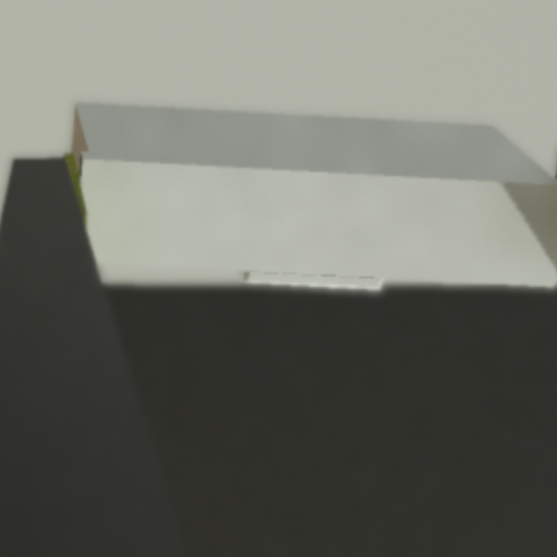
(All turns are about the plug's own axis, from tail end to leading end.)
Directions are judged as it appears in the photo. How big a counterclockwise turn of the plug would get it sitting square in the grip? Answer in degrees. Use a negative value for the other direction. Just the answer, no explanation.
4
